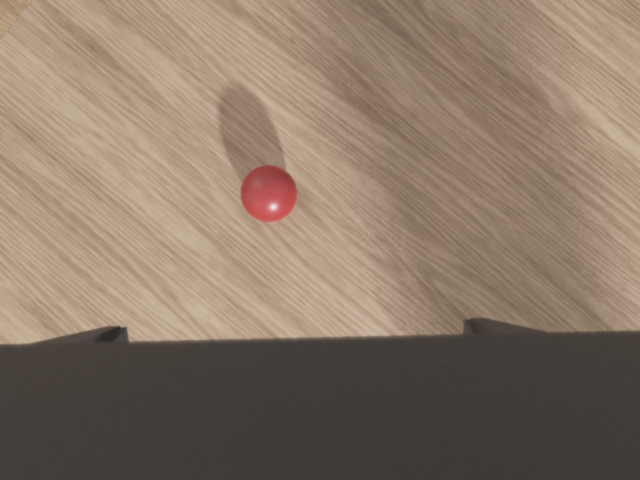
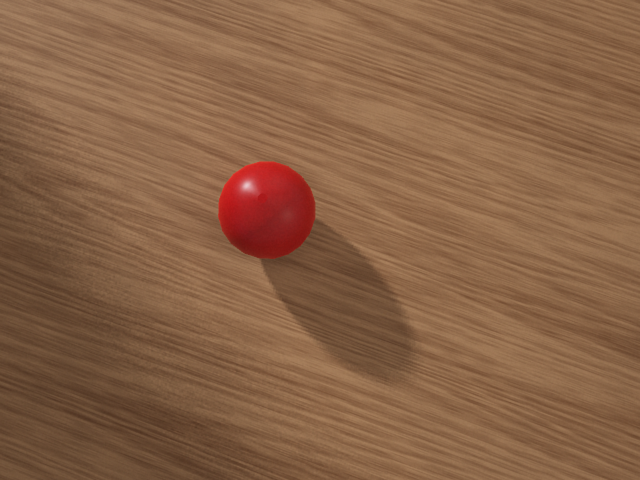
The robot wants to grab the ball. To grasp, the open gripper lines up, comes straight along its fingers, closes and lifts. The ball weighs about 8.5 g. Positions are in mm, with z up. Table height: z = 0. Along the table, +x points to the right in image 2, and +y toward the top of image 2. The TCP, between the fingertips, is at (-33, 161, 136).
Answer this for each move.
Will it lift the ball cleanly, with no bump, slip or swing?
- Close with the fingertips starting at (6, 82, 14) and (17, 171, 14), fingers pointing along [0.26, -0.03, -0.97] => Yes
